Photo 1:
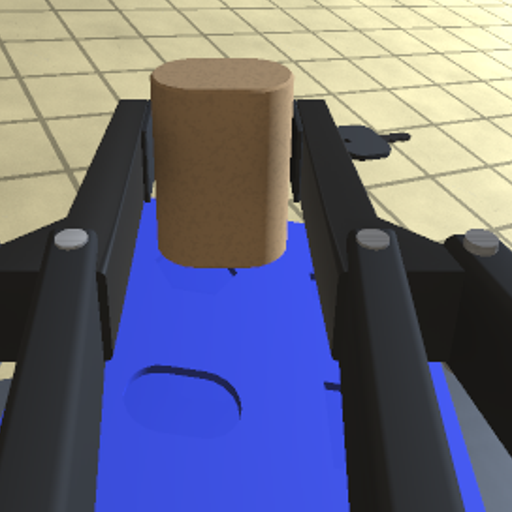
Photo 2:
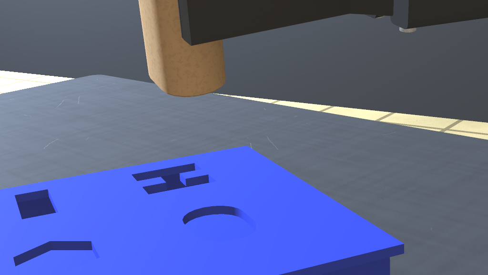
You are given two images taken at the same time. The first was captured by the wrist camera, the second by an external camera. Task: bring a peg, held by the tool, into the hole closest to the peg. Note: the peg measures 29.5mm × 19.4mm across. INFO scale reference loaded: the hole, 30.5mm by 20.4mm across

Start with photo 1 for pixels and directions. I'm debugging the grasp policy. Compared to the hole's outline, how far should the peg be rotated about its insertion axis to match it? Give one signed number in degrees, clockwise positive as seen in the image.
2°
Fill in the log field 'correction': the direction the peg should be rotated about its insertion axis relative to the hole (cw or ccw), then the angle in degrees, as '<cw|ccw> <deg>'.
cw 2
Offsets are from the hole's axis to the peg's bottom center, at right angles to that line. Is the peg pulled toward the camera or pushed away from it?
pushed
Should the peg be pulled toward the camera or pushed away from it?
pulled
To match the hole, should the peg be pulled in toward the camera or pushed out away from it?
Pulled in
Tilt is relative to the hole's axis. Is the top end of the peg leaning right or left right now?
Left
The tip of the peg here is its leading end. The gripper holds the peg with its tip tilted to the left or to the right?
The tip is tilted to the right.
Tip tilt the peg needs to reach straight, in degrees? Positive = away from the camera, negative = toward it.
+4°
